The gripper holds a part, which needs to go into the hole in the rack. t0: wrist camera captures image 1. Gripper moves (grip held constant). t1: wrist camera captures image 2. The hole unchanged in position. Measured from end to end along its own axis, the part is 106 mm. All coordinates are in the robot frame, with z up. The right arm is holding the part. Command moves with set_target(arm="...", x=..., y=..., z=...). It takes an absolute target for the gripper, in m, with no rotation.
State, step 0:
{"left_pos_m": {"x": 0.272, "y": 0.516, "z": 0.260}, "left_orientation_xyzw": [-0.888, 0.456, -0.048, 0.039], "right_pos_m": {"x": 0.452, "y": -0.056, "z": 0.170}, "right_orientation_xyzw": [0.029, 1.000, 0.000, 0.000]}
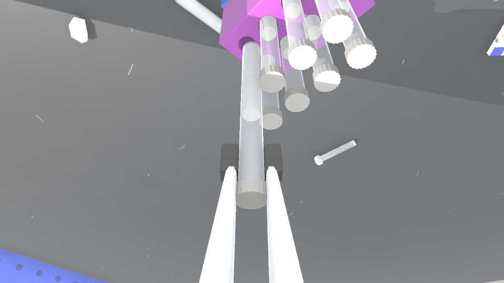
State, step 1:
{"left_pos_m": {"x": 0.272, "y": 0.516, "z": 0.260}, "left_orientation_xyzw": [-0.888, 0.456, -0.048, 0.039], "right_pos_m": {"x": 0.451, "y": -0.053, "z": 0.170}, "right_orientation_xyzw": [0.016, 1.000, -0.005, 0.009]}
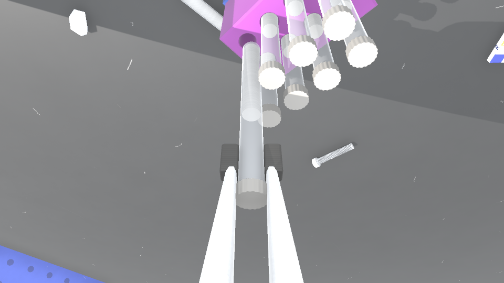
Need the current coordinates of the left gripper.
{"x": 0.272, "y": 0.516, "z": 0.260}
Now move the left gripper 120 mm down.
set_target(arm="left", x=0.272, y=0.516, z=0.140)
